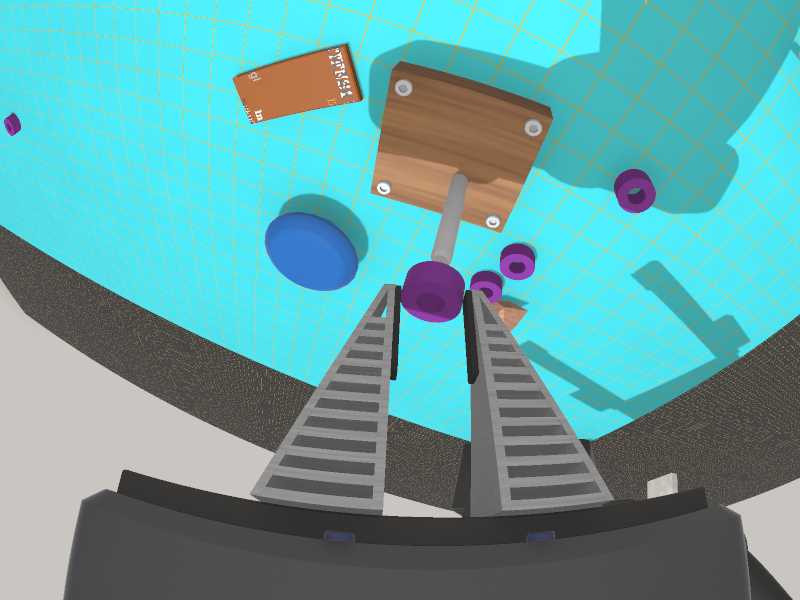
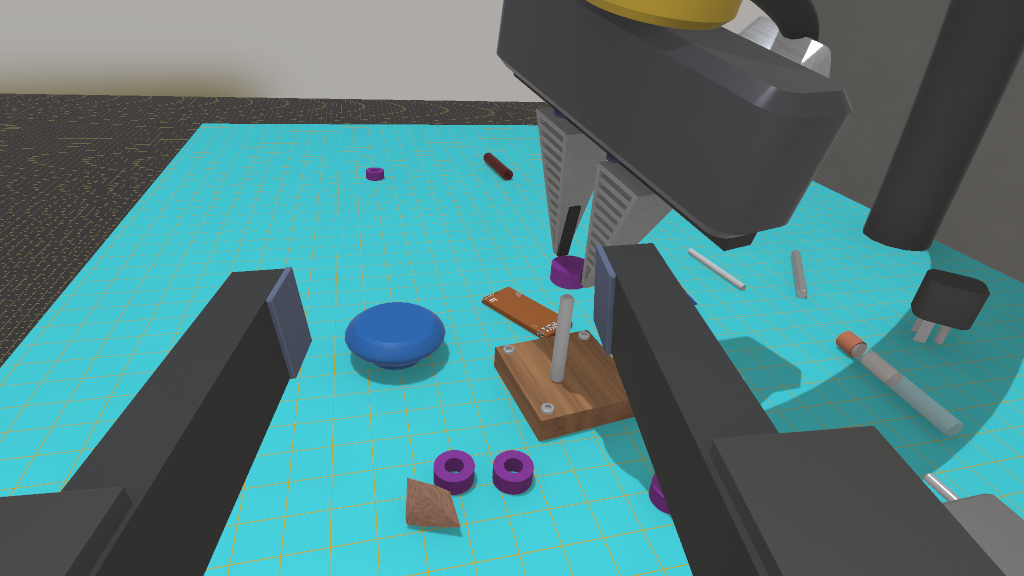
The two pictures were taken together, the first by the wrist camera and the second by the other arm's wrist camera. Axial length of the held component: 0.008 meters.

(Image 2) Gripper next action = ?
It's lined up and straight, so slide it straight on.
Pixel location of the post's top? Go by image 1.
(440, 260)
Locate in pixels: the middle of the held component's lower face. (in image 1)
(435, 282)
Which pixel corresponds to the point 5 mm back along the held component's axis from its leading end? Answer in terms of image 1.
(432, 295)
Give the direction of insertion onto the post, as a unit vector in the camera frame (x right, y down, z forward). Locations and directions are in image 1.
[0.24, -0.74, 0.63]
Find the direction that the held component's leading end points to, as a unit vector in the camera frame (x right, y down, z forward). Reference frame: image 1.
[0.24, -0.74, 0.63]
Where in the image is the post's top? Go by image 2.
(567, 296)
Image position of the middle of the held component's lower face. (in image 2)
(569, 280)
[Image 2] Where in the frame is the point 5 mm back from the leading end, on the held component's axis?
(570, 270)
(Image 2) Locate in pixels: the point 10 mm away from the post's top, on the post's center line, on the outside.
(570, 276)
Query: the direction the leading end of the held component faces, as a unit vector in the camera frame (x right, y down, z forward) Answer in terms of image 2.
[-0.06, 0.86, 0.50]
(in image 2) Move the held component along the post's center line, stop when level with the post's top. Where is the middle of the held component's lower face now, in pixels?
(566, 296)
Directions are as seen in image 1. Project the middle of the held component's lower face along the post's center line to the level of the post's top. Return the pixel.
(440, 261)
